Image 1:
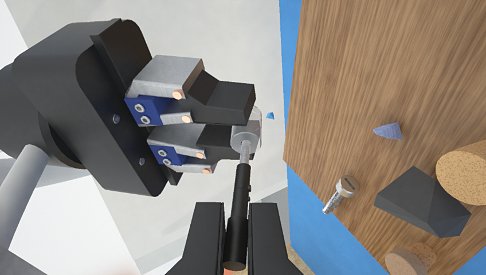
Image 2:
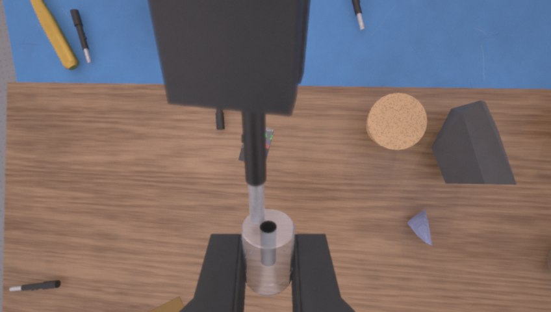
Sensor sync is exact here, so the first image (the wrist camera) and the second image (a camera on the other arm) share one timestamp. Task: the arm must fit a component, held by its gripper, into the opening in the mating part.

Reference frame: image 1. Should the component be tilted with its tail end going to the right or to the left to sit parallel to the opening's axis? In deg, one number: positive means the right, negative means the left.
1
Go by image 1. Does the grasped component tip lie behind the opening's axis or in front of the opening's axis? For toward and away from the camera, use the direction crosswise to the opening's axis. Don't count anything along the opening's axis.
in front
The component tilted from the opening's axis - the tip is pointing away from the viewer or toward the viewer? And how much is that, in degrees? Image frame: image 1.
0°
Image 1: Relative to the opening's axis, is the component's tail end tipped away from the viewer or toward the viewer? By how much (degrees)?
0°
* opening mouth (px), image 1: (245, 144)
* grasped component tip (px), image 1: (246, 142)
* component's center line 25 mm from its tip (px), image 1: (242, 183)
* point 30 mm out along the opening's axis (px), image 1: (242, 193)
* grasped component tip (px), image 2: (257, 219)
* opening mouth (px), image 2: (268, 226)
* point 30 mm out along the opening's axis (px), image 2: (267, 141)
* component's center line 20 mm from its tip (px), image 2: (255, 165)
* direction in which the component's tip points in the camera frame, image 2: [-0.01, 0.82, 0.57]
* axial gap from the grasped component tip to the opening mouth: 2.5 mm
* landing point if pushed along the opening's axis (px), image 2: (257, 224)
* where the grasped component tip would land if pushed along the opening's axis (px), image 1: (246, 139)
